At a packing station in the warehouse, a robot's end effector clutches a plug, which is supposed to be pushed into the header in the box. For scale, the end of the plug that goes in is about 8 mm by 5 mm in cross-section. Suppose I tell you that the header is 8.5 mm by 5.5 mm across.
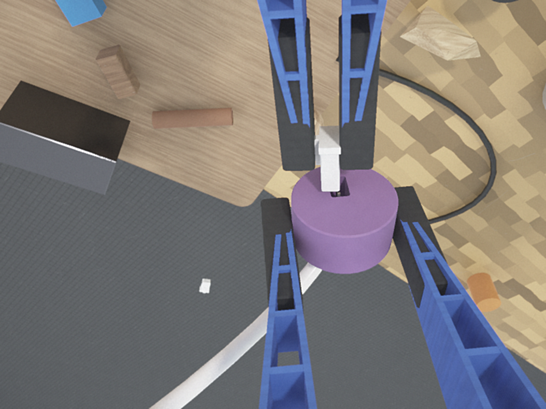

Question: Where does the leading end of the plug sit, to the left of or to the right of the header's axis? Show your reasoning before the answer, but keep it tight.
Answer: Leading end at (330, 182), header at (338, 186)
Gap along the axis ≈ 1.8 mm
Pushed straight in, it lands at (330, 186)
Its miss has a component of 8.0 px left
Scale that way ≈ 3.48 px/mm
Offset = 8.0 / 3.48 = 2.3 mm
Answer: left
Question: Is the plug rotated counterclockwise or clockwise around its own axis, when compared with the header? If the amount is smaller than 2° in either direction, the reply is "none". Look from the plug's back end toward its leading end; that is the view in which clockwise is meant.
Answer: clockwise
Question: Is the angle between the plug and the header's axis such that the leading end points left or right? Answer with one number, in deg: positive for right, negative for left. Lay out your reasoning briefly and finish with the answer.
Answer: Leading end at (330, 182)
10 mm back along its center line: (330, 155)
If it were straight, that would be at (331, 155)
The difference has a component of 1.6 px left
At about 3.7 px/mm, that's 1.6 / 3.7 = 0.4 mm
Its back end leans asin(0.4 / 10) = 2° that way, so its leading end points right
Answer: +2
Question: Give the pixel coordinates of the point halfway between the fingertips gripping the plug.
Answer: (327, 158)
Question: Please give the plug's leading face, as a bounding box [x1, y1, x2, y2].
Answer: [321, 172, 339, 192]
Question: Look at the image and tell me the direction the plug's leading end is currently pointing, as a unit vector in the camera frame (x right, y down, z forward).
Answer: [0.10, 0.70, 0.71]
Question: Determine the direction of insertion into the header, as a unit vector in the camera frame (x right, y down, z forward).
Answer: [0.06, 0.70, 0.71]
